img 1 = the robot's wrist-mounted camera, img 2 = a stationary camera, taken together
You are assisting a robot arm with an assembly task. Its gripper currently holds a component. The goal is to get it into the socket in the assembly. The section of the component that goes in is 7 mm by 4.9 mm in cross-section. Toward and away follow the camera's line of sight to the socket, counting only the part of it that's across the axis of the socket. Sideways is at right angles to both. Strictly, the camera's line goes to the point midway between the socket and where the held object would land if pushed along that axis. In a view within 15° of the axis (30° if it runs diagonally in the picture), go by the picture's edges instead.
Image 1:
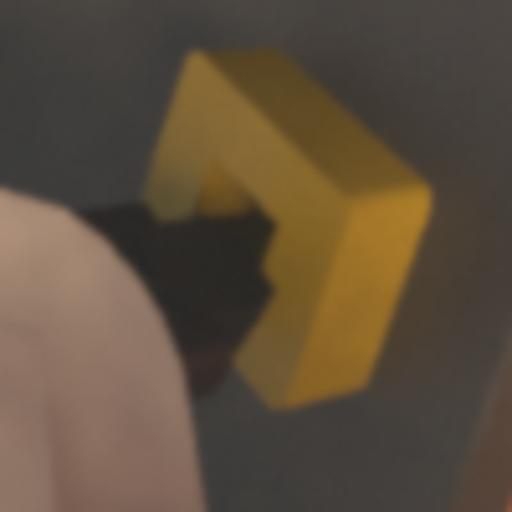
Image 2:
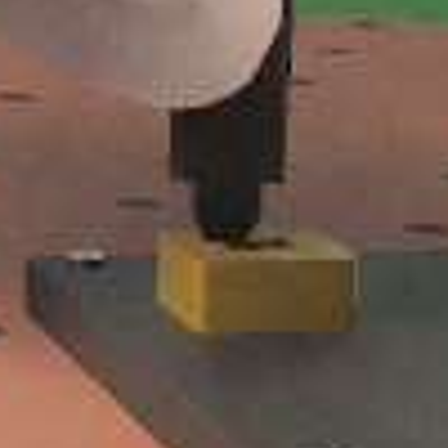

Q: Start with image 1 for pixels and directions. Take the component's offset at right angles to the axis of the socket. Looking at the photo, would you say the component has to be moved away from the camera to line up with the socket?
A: Yes
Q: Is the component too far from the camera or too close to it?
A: Too close to the camera, by 0.9 mm.
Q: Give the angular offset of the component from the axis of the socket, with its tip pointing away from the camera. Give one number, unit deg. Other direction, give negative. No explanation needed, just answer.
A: 0.0
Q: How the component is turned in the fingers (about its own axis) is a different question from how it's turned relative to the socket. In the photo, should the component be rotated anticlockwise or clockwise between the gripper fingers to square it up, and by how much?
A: It should be rotated 9.4° clockwise between the fingers.
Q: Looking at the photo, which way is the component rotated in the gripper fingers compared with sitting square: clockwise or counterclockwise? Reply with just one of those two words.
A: counterclockwise
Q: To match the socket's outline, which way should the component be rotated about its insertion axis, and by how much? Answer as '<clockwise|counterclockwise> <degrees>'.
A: counterclockwise 10.9
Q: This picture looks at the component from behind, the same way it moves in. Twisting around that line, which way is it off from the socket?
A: Clockwise.
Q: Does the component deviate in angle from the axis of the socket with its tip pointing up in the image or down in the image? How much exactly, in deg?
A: 0.0°
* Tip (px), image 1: [250, 279]
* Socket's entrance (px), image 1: [232, 222]
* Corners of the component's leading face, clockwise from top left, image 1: [242, 237], [277, 290], [258, 322], [225, 269]
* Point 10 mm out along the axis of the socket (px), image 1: [115, 241]
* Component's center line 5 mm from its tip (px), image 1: [192, 291]
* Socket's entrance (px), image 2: [257, 244]
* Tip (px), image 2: [223, 239]
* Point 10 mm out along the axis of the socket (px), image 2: [262, 150]
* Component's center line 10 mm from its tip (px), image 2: [227, 145]
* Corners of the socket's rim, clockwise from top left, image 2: [216, 239], [283, 238], [299, 249], [231, 250]
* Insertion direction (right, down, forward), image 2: [-0.03, 0.99, 0.14]
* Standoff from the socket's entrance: 0.1 mm
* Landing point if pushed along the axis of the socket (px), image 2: [223, 240]
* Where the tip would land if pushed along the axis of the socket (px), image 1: [252, 279]
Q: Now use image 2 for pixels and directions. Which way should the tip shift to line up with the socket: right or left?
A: Right
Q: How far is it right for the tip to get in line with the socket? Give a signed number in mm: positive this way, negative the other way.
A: 3.6
